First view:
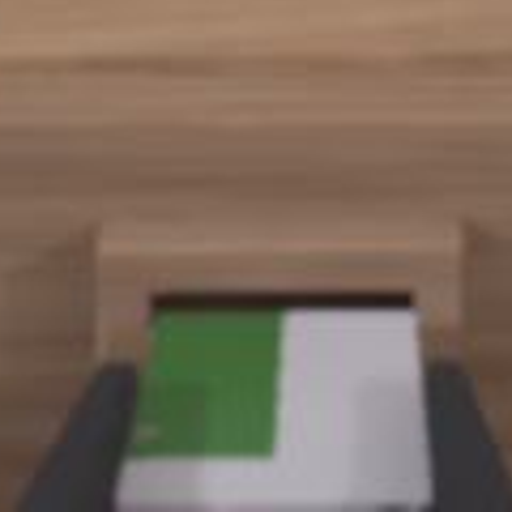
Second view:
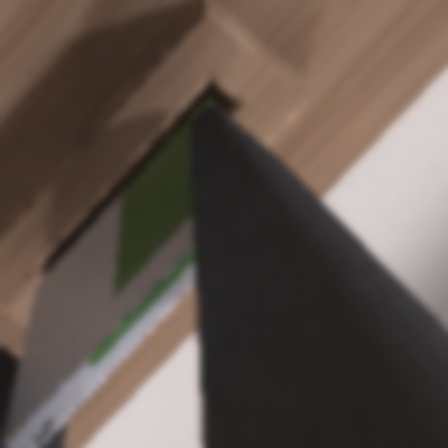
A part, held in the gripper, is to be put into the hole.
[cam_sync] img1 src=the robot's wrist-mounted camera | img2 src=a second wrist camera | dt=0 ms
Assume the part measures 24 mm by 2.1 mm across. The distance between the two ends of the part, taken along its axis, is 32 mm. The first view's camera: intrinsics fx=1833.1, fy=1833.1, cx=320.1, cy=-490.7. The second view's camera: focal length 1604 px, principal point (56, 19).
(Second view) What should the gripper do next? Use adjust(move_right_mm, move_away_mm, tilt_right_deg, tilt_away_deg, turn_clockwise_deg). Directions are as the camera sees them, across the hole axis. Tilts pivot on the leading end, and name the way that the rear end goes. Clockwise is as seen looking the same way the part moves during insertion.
adjust(0.3, -0.4, 0, 0, 0)
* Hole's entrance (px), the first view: (280, 313)
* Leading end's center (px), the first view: (285, 322)
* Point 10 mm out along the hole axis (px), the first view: (276, 364)
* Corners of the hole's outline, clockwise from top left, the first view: (146, 296), (414, 294), (414, 330), (147, 331)
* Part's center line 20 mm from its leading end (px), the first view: (278, 433)
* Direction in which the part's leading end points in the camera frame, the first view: [0.01, -0.01, 1.00]
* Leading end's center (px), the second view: (129, 201)
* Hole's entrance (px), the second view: (133, 190)
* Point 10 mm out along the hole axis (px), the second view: (131, 226)
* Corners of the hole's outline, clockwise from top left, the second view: (211, 79), (238, 103), (58, 297), (31, 275)
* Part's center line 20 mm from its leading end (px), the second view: (124, 281)
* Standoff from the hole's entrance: 2 mm
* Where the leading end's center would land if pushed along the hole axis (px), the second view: (129, 194)
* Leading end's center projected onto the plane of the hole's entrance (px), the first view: (286, 313)
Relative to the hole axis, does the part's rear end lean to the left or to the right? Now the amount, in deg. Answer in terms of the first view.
Right, 0.2°
